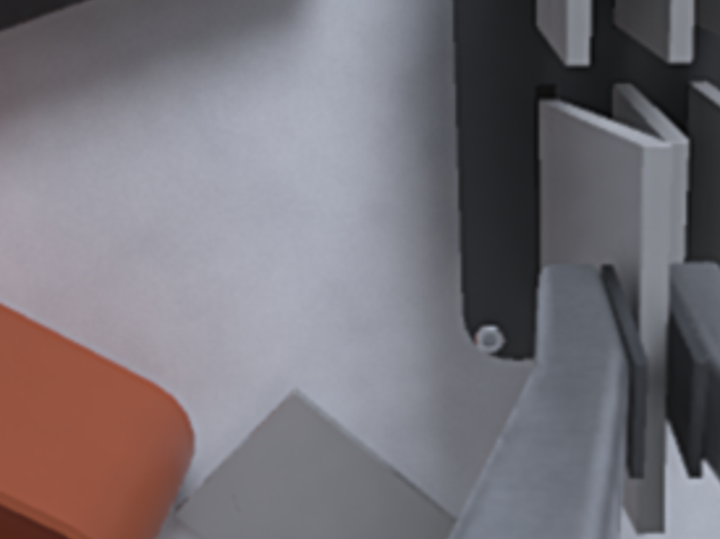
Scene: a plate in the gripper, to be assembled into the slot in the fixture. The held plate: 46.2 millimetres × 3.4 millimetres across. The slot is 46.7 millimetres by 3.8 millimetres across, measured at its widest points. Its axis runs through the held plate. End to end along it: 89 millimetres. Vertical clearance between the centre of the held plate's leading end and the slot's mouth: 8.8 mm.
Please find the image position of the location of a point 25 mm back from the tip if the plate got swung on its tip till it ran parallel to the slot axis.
x=561, y=261
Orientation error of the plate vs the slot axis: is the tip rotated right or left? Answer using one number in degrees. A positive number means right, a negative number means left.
-5
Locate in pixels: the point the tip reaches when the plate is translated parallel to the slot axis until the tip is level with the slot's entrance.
x=545, y=210
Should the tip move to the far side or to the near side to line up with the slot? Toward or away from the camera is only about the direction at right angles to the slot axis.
Near side
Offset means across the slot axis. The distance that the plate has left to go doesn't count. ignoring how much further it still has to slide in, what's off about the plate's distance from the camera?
it's too far
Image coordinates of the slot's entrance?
x=547, y=203
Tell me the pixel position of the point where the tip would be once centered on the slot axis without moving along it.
x=551, y=215
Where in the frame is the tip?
x=549, y=222
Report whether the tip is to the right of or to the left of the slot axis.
Left
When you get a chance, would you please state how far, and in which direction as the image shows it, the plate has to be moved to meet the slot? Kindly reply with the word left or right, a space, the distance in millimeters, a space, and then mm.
right 1 mm
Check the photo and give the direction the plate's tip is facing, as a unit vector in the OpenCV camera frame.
[-0.09, -0.22, 0.97]
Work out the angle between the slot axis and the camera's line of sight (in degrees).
16
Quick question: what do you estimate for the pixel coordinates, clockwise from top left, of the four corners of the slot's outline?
x=537, y=86, x=557, y=85, x=557, y=312, x=538, y=313
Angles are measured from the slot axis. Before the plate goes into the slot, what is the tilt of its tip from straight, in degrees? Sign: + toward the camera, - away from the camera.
-5°
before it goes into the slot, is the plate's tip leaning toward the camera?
no
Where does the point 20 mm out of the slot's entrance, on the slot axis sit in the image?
x=556, y=231
